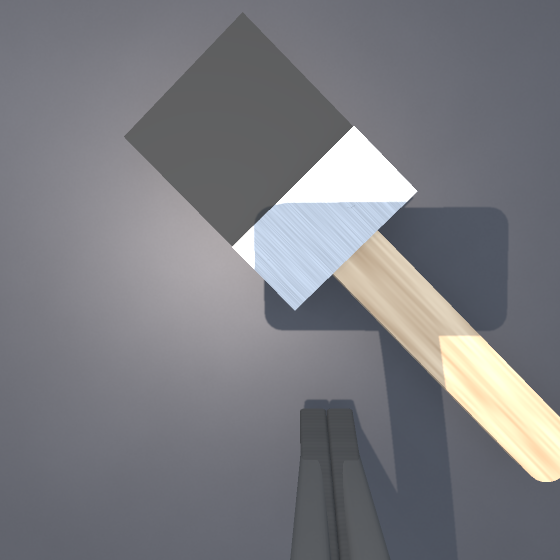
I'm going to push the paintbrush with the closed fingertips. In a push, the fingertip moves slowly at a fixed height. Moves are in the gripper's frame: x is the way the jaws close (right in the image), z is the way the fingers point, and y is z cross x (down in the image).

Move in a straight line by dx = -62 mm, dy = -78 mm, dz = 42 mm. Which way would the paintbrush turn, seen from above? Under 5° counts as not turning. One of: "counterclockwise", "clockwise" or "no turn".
no turn

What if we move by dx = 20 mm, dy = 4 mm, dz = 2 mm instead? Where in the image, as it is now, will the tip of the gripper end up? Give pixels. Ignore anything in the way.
(387, 420)
